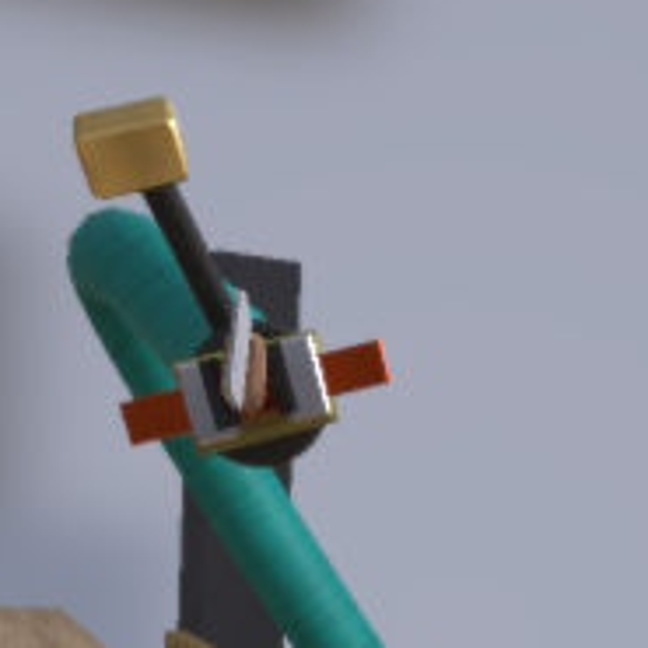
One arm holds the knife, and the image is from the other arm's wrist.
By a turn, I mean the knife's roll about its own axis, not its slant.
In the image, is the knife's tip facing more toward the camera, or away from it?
Toward
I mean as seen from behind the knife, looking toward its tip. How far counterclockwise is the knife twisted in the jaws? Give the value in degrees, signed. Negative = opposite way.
22
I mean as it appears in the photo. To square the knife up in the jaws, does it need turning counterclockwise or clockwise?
Counterclockwise
